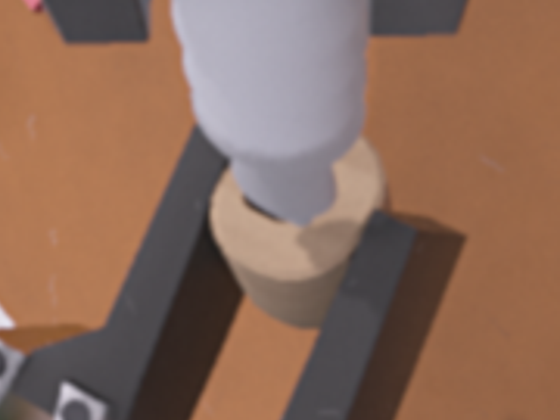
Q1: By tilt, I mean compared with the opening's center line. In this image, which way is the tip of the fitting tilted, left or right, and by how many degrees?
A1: Left, 6 degrees

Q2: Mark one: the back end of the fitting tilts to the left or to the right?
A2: right

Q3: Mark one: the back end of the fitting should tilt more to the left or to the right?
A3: left

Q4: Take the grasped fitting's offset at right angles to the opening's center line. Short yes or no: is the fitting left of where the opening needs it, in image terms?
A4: No

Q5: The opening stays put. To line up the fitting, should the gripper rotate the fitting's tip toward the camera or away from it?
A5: Rotate the tip 8° toward the camera.

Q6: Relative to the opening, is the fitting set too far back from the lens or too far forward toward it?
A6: Too far forward toward the lens, 5.6 mm.

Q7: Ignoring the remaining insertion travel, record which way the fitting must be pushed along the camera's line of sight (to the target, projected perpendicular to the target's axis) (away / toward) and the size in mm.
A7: Away, 5.6 mm

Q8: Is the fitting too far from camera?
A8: No
